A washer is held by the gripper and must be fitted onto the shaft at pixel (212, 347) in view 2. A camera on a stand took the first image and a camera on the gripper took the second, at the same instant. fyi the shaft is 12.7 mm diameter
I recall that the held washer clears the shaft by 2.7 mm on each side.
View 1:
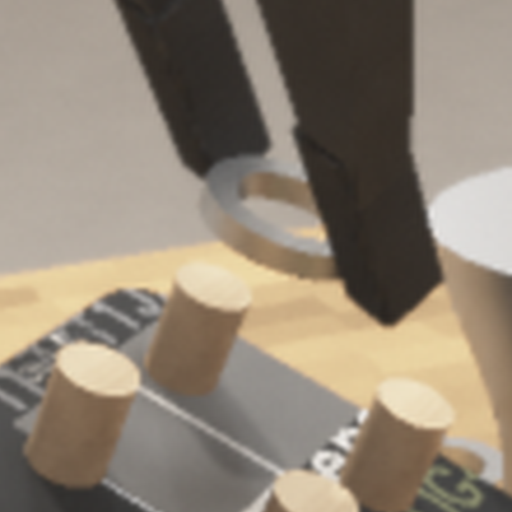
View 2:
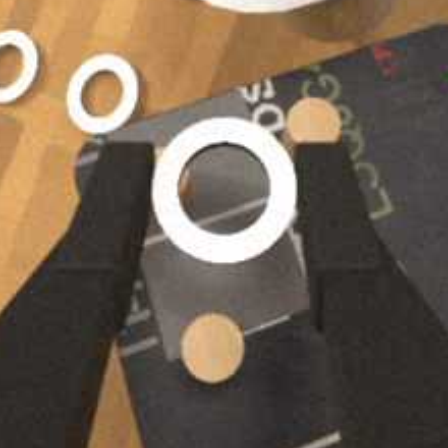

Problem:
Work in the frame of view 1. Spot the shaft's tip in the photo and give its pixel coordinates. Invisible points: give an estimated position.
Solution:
[98, 368]

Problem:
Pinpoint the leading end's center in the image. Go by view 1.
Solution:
[285, 231]

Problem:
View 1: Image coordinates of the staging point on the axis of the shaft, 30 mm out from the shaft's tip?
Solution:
[161, 193]

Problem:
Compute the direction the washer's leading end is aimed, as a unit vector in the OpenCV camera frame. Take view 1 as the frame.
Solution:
[-0.29, 0.75, 0.59]

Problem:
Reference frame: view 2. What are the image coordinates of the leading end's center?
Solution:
[224, 192]

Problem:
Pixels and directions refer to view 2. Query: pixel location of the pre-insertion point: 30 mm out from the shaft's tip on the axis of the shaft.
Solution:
[210, 345]

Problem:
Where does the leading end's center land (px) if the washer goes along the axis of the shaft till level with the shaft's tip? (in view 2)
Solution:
[224, 211]

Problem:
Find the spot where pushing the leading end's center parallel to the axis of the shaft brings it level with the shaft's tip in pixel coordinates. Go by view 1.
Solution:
[238, 347]

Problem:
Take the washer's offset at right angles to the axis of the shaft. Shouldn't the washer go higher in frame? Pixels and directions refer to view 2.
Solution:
No

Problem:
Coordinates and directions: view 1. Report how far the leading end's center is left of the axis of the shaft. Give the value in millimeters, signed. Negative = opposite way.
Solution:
-18.3

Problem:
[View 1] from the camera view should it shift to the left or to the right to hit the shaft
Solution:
to the left
